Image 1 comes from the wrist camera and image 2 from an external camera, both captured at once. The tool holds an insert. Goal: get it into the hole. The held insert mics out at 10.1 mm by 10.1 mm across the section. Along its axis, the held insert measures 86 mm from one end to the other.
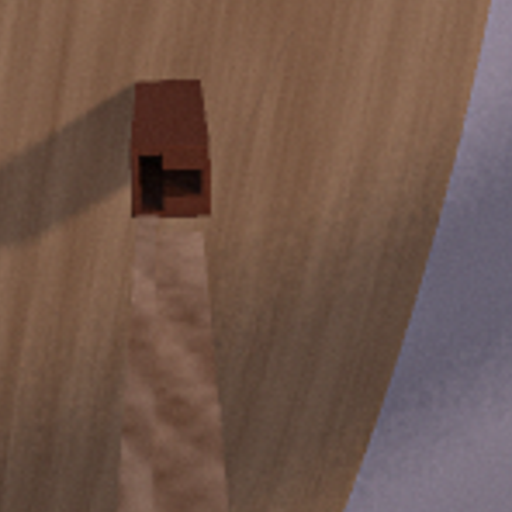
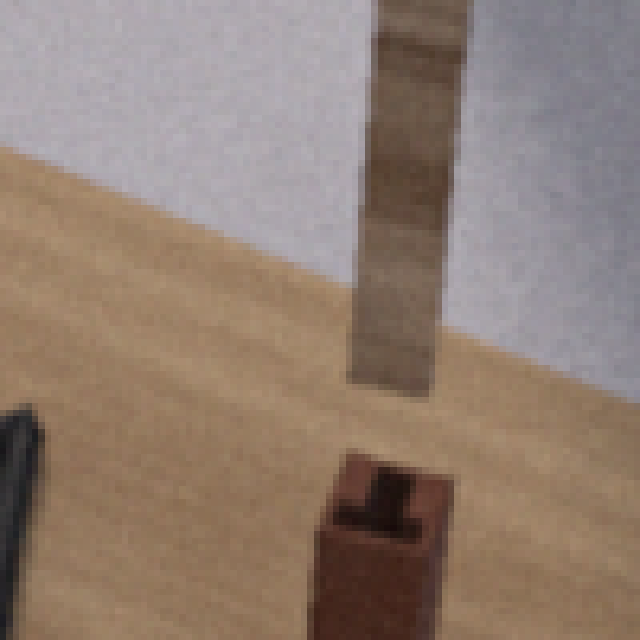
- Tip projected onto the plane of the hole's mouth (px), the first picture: [169, 181]
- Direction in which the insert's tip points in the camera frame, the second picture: [-0.04, 0.62, 0.78]
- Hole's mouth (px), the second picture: [386, 502]
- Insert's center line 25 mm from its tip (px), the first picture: [171, 321]
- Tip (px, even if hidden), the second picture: [397, 366]
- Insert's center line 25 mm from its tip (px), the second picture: [410, 219]
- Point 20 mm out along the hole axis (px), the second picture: [398, 396]
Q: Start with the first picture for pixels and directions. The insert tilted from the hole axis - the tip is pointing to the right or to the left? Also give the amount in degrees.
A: 0°
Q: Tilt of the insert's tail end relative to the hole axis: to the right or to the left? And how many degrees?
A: 0°
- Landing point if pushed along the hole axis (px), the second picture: [382, 503]
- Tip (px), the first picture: [170, 242]
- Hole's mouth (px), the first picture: [170, 183]
